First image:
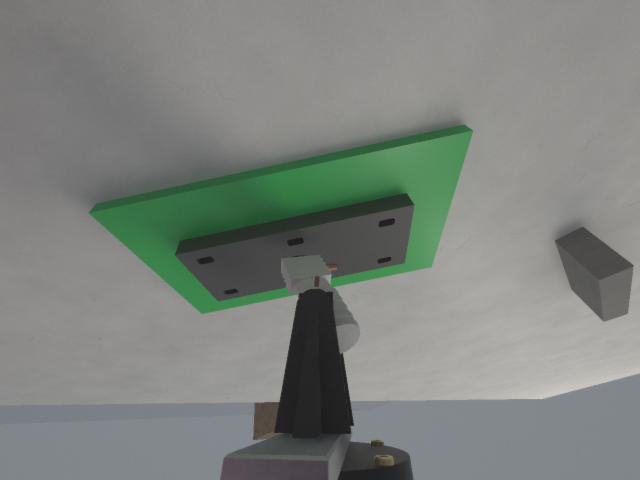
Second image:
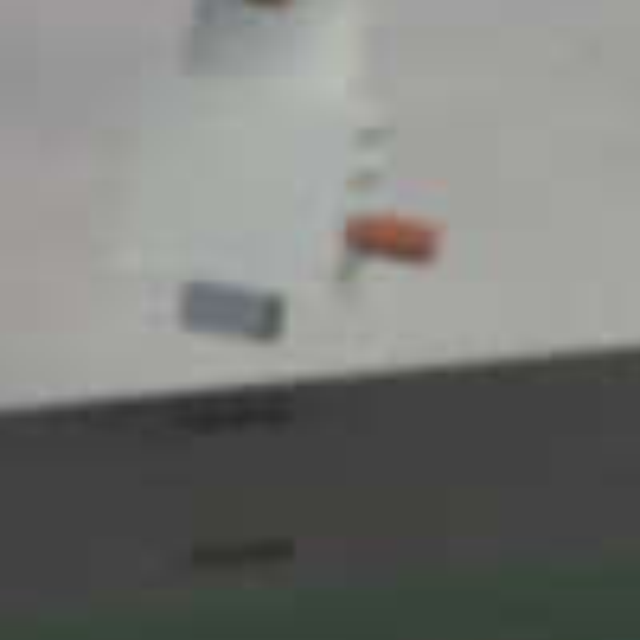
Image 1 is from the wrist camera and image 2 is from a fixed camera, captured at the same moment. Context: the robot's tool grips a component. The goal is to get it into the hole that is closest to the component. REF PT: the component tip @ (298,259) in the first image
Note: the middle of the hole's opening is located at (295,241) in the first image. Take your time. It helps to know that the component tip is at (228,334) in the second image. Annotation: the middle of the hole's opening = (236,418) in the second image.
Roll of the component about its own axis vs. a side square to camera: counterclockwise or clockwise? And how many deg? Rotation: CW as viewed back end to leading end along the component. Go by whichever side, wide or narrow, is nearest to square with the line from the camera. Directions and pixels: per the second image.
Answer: Can't tell exactly from this view: somewhere between 24° clockwise and 7° counterclockwise. I'd look again from closer, or from another side.
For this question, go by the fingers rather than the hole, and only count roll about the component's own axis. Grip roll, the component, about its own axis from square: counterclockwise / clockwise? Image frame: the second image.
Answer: clockwise
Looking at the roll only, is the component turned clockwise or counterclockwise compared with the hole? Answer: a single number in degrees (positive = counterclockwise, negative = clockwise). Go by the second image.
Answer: -19
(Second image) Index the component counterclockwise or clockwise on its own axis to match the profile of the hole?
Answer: counterclockwise
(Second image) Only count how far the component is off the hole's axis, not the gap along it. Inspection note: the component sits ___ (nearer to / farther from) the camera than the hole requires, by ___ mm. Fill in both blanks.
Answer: Nearer to, 4 mm
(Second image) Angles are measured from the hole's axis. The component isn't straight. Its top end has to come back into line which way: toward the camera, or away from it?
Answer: toward
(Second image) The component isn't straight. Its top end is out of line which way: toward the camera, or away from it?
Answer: away
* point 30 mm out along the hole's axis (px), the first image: (299,282)
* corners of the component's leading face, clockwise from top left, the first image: (291,256), (306,254), (305,261), (290,263)
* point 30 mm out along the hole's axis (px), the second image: (207,134)
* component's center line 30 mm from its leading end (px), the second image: (277,35)
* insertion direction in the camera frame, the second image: [0.07, 0.97, 0.24]
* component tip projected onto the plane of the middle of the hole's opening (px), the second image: (238,433)
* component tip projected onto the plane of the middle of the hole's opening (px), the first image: (297,246)
